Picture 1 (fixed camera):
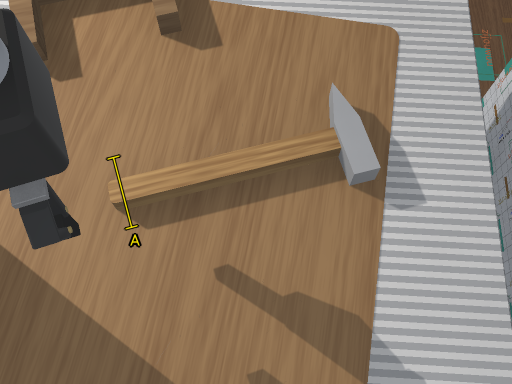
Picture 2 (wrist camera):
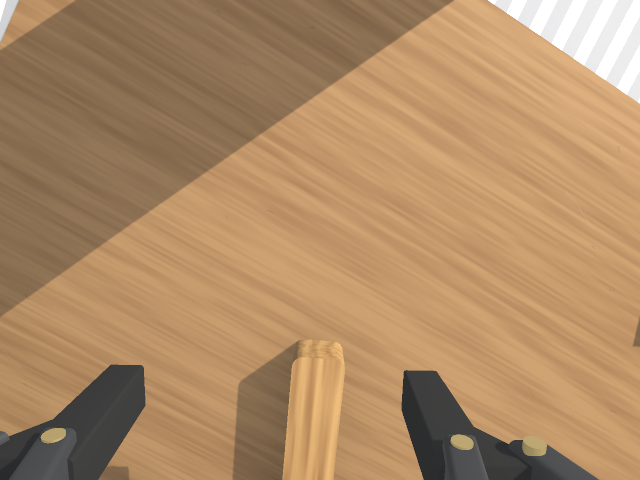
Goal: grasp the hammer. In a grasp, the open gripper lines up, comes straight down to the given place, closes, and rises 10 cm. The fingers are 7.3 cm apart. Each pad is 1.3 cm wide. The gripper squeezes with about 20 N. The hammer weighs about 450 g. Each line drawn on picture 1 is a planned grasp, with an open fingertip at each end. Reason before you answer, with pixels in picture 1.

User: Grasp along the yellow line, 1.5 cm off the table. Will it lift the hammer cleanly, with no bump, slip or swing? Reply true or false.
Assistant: Open fingertips: [113, 157] and [131, 227]
Way in: clear.
The fingers overlap it by 0.4 cm from their tips.
Width at the pads: 2.3 cm
Once gripped, the pads press on it head-on.
Weight: about 450 g
Center of mass: [334, 143], 20.3 cm horizontally from the middle of where it's gripped
That's more twist than the pads can resist.
Answer: false
